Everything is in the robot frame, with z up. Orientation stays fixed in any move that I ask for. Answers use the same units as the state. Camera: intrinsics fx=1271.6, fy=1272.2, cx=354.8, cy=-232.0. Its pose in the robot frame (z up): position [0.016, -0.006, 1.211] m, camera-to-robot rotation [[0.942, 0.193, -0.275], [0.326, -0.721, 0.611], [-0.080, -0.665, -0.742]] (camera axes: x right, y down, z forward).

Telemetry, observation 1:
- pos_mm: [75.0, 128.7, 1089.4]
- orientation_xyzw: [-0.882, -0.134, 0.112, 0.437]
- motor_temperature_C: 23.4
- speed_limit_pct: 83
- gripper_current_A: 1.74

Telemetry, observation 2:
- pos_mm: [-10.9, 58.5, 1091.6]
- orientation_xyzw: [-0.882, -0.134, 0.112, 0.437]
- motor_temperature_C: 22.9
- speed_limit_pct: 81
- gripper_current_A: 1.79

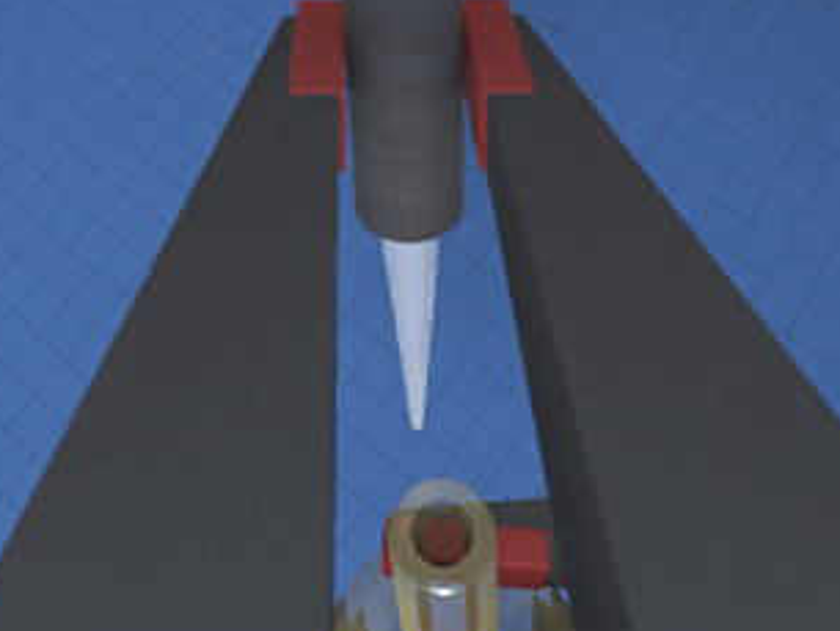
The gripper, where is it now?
[-10.9, 58.5, 1091.6]
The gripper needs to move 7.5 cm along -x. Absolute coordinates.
[-85.9, 58.5, 1091.6]
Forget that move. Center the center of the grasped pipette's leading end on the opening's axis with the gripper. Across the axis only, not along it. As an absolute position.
[-5.5, 50.3, 1093.3]
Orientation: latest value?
[-0.882, -0.134, 0.112, 0.437]
